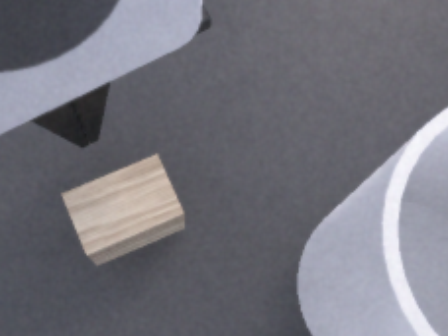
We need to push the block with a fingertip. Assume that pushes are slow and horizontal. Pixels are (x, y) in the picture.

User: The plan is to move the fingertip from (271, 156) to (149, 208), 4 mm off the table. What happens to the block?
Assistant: It slides along with almost no turn.
